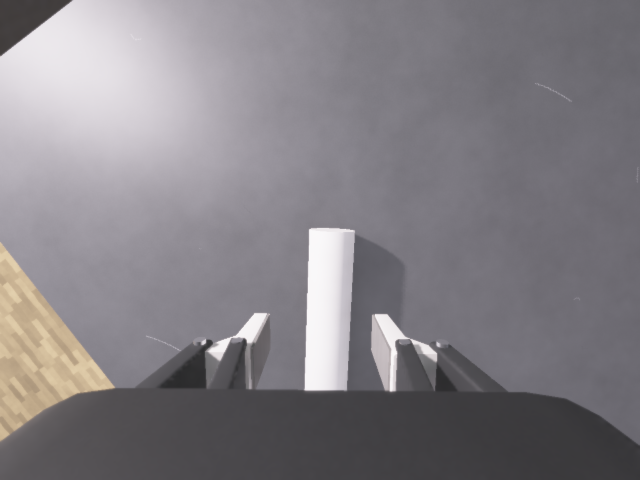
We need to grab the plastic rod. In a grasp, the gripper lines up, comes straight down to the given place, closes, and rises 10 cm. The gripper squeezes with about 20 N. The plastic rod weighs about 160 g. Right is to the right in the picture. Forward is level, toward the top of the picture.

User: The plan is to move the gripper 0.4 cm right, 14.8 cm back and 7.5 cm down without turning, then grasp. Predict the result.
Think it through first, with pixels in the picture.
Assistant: Open fingertips: (294, 455) and (357, 456)
Their height above the table: 1.8 cm
Way in: clear.
Between the pads: nothing. They close 0.4 cm to the side of it.
Answer: The fingers miss it, and close on air.
